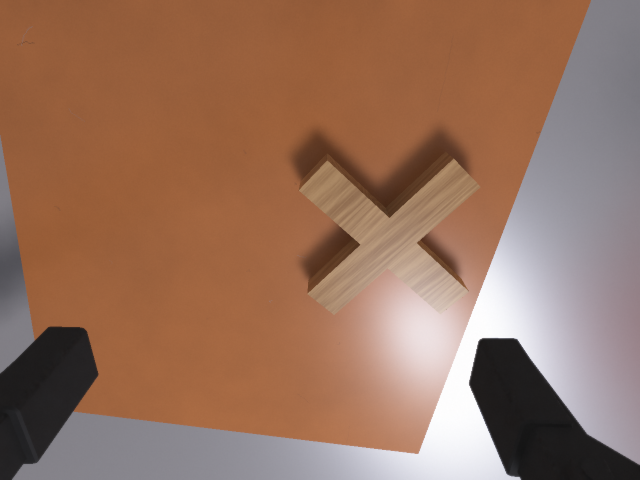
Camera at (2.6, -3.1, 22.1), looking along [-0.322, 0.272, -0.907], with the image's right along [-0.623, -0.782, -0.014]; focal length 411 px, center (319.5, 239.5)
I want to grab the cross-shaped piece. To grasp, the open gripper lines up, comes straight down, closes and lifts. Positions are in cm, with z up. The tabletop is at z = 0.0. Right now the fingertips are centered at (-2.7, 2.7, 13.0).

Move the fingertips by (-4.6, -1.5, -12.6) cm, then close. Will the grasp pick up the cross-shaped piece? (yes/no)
yes

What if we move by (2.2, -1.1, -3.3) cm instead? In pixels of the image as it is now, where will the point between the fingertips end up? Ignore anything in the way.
(272, 231)

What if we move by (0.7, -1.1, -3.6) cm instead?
(303, 259)
